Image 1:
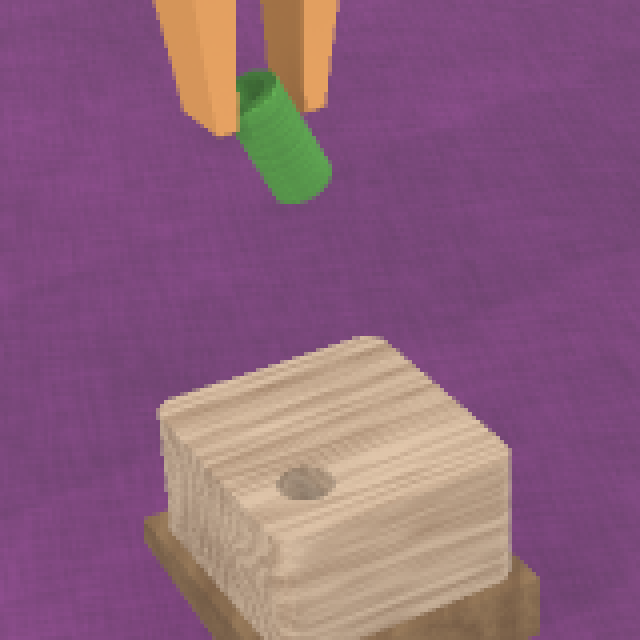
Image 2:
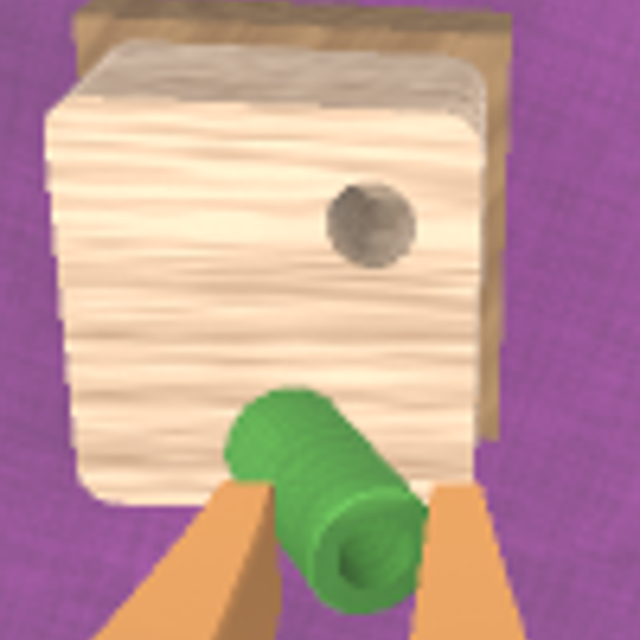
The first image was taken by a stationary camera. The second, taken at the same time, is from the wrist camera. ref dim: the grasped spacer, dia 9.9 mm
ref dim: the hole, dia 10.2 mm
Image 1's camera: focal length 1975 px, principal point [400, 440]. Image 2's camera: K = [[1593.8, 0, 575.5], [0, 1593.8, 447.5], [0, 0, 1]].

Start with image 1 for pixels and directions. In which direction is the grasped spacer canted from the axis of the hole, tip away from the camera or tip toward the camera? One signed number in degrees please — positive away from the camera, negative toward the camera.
+13.7
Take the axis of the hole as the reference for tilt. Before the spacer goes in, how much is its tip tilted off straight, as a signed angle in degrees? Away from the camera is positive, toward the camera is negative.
+13.7°
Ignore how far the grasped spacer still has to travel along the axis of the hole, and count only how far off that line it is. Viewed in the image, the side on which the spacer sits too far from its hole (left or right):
Right
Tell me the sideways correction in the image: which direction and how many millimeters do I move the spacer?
Left, 2 mm
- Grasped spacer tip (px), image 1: [302, 180]
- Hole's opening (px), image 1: [305, 483]
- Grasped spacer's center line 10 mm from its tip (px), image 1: [274, 135]
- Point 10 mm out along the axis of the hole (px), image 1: [302, 435]
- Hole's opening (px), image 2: [371, 225]
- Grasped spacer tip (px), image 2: [285, 444]
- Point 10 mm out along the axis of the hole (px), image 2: [363, 256]
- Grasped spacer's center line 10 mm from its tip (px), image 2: [330, 498]
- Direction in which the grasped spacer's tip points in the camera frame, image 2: [-0.47, -0.40, 0.78]
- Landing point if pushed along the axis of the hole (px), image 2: [355, 210]
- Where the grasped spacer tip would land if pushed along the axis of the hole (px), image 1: [319, 484]
